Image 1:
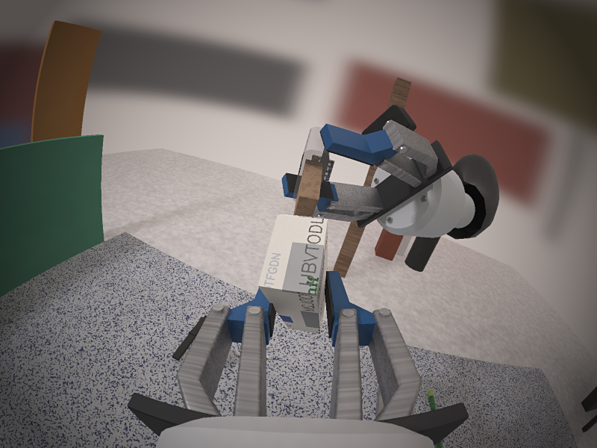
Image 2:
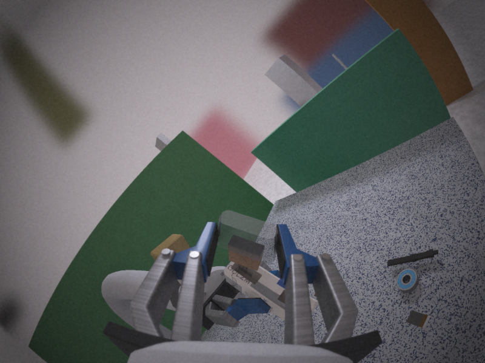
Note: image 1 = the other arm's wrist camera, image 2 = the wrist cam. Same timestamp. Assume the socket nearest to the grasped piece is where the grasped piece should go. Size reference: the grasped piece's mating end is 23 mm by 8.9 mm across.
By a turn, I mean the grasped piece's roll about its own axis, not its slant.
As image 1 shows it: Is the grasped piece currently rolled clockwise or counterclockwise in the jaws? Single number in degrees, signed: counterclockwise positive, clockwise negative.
20

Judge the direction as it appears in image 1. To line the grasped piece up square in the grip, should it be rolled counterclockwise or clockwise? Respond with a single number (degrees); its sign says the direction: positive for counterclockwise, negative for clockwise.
-20

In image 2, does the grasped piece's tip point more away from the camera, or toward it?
away

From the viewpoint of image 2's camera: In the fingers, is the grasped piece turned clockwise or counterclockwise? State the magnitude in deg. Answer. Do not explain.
20° clockwise

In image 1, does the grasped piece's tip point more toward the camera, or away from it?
toward
